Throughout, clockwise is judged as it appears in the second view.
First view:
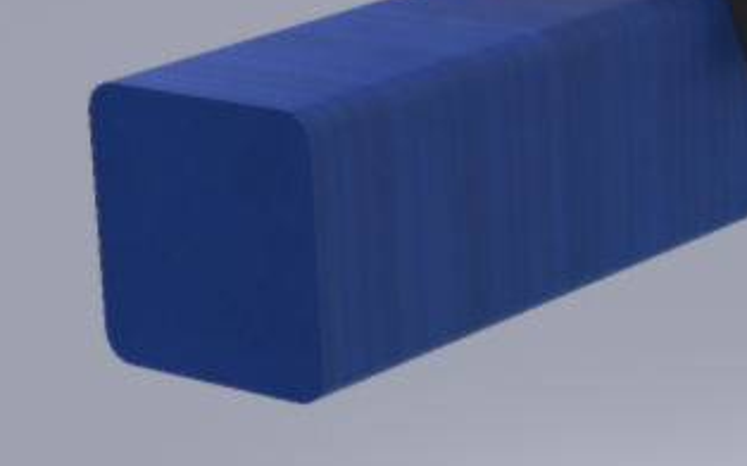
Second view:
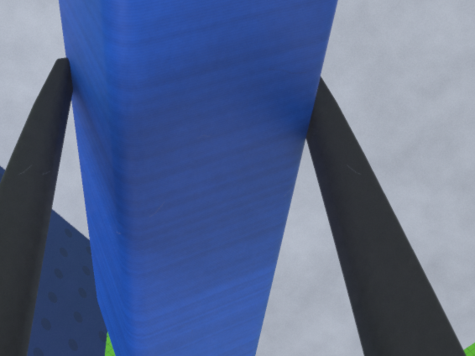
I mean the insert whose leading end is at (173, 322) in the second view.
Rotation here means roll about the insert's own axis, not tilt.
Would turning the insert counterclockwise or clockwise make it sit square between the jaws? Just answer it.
Clockwise
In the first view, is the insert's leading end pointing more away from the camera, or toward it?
Toward
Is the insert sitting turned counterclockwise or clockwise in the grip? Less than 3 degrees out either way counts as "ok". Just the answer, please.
Counterclockwise
